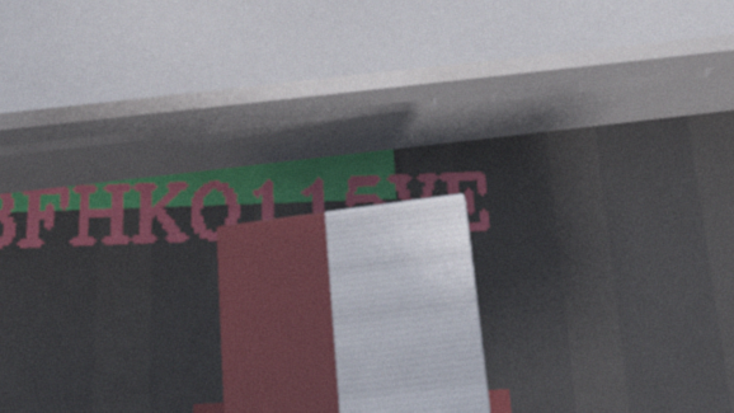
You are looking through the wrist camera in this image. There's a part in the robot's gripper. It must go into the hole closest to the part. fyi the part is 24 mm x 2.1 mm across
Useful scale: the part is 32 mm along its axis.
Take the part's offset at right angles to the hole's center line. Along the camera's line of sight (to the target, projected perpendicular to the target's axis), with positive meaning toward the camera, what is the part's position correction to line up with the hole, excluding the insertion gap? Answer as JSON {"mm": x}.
{"mm": -10}
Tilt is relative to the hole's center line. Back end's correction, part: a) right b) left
a
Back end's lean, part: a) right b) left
b
